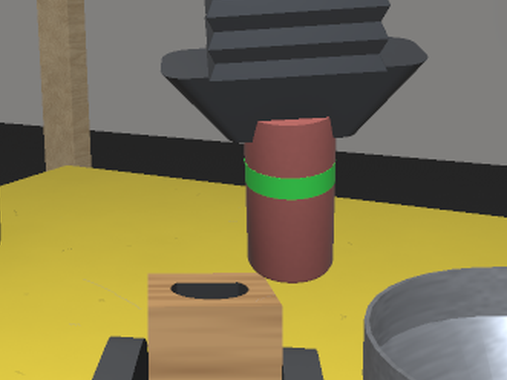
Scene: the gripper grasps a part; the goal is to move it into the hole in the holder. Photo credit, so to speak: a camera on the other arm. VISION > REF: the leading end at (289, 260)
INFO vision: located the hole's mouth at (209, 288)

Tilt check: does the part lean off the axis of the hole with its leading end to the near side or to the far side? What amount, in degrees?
Far side, 20.2°
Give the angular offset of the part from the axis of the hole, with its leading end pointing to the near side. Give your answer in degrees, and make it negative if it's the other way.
-20.2
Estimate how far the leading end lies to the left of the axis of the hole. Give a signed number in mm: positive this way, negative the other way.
-10.9
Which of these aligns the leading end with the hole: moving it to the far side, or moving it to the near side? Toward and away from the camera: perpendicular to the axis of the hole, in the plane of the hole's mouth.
Far side
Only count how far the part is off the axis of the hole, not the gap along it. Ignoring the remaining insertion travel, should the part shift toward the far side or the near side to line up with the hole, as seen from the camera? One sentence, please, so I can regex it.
It should shift toward the far side.
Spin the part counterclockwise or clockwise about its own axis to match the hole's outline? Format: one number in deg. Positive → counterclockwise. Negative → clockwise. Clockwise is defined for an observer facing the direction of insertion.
3.7
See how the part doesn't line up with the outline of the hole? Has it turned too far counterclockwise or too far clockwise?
clockwise
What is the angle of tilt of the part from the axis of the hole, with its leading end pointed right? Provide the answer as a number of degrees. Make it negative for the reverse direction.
1.5
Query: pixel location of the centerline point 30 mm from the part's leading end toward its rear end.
(289, 38)
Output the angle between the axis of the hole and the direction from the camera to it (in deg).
74.8°
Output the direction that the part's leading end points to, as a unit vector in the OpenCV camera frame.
[0.08, 0.91, 0.40]
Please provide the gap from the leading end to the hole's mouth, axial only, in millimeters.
6.0 mm
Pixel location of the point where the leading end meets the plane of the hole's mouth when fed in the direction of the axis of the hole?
(289, 304)
